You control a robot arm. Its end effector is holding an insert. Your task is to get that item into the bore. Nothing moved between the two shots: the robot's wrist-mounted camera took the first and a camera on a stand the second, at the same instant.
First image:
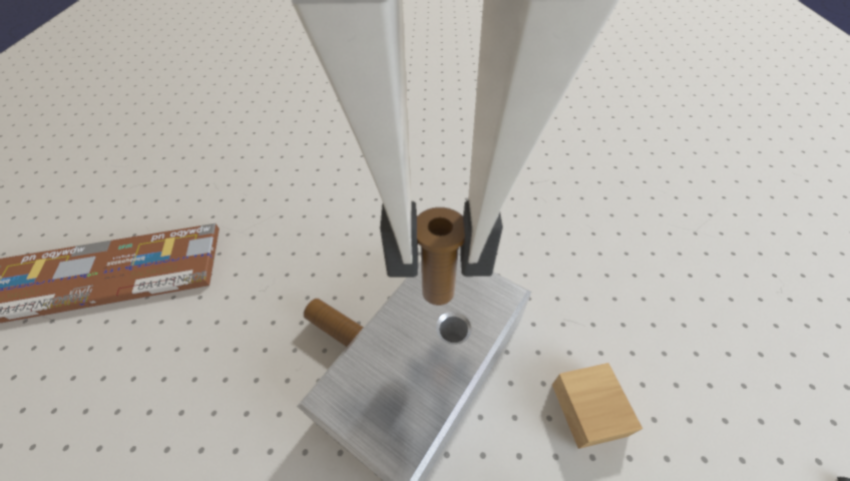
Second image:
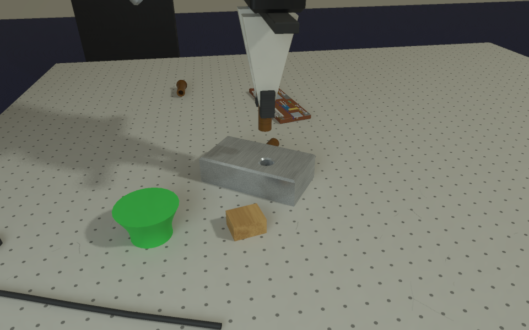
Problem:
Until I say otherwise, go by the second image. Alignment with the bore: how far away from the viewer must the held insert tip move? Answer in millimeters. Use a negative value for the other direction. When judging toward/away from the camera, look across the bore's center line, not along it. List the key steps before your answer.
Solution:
The second image: tip at (264, 128), bore at (266, 161)
The first image: tip at (438, 291), bore at (453, 327)
Let g be the gap along the axis, d the offset away from the second image's camera, and s the offset to the right in the second image
s ≈ -0.9 mm
In the second image it looks 26.3 mm out along the axis: 0.86 g + 0.51 d = 26.3
In the first image it looks -5.8 mm across the axis (right is positive): -1.0 d + 0.05 s = -5.8
Solving: g = 27.2 mm, d = 5.8 mm
=> -5.8
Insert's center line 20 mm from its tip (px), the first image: (439, 253)
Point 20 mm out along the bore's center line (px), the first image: (455, 301)
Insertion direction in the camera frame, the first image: [0.03, 0.61, 0.79]
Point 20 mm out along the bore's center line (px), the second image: (266, 140)
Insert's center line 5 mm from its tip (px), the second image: (264, 123)
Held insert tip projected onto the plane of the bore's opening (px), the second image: (265, 158)
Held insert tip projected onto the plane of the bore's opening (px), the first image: (438, 328)
